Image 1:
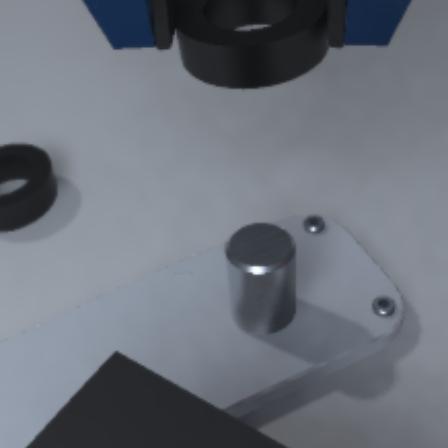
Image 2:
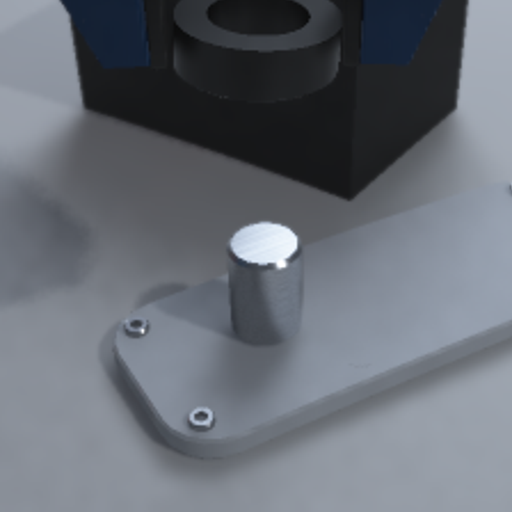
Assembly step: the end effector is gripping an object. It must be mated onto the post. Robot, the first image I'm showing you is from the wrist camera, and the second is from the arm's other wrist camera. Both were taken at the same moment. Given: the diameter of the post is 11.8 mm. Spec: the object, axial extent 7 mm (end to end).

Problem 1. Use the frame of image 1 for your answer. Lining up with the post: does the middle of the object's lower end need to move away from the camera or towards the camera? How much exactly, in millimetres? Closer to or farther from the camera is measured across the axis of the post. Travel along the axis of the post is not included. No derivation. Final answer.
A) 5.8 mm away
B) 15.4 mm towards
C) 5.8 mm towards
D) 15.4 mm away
C
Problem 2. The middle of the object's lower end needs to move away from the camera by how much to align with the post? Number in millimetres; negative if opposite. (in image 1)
-5.8
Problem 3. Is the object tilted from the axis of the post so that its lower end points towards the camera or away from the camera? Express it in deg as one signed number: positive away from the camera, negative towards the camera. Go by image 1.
0
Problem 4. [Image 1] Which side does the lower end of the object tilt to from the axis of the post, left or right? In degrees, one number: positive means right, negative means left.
+4
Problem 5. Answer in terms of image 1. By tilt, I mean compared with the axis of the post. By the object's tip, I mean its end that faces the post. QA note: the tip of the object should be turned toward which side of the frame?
Left
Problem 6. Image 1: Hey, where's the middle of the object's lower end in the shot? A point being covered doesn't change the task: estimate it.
[255, 48]
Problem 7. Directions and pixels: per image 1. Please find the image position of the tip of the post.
[260, 244]
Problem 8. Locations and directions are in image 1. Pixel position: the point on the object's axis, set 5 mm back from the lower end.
[251, 19]
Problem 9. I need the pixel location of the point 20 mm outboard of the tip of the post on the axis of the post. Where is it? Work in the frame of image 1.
[256, 151]
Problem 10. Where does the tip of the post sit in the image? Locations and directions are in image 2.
[264, 242]
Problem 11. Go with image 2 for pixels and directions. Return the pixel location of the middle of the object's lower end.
[255, 63]
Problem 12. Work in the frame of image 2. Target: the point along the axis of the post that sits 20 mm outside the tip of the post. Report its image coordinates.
[260, 135]
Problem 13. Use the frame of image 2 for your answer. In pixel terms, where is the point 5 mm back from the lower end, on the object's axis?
[257, 29]
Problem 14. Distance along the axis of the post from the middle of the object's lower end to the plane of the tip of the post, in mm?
35.1 mm
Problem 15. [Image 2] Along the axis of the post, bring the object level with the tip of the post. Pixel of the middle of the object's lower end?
[262, 266]
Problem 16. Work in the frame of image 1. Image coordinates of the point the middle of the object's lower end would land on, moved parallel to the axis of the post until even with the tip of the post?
[261, 220]
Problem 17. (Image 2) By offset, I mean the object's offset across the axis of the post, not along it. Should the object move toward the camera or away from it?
away
